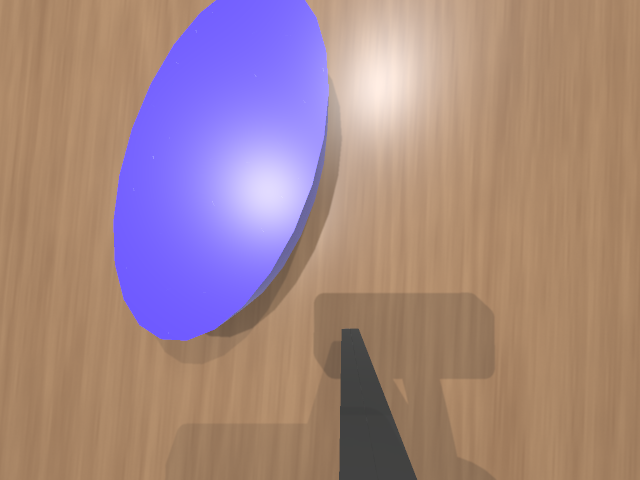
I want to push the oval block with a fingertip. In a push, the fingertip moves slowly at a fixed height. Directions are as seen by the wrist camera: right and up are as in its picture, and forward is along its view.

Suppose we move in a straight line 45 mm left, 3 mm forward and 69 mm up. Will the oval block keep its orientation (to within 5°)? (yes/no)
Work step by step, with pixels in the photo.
The push goes from (349, 337) to (246, 180).
In the photo, it goes mostly up.
The center of mass is at (234, 168).
The push's line passes through the center of mass.
Pushing up, through the center of mass, slides it with almost no turn.
Answer: yes

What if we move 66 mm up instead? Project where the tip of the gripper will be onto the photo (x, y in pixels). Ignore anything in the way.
(349, 184)
